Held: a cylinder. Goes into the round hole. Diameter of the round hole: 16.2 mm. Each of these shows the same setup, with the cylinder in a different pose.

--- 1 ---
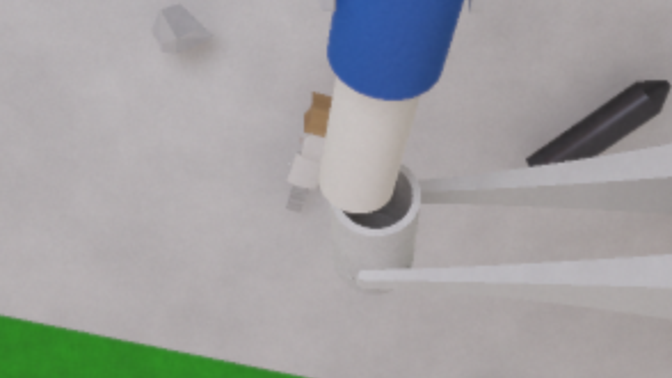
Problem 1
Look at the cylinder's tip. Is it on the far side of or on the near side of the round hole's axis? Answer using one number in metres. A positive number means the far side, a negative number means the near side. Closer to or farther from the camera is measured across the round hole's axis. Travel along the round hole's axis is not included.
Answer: -0.0011

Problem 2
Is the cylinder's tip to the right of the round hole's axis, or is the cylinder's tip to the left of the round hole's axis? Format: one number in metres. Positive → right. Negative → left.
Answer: -0.0042

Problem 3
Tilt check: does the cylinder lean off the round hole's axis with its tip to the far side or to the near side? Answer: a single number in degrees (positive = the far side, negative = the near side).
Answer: -6.5
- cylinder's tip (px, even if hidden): (355, 184)
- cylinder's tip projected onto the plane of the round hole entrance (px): (355, 198)

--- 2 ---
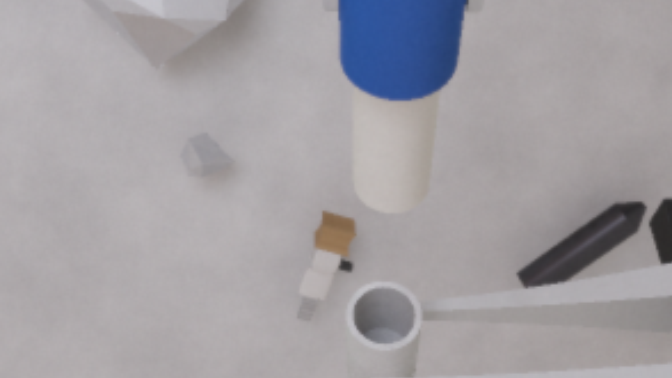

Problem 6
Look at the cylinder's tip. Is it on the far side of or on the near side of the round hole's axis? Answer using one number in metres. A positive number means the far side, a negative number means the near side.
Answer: 0.0000

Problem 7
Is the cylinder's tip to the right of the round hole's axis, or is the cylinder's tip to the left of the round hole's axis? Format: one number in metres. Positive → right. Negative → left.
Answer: 0.0000

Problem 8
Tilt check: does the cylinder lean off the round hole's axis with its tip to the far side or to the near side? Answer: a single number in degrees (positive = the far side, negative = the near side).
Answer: 0.0
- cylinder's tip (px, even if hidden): (391, 184)
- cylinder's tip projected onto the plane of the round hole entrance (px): (384, 314)
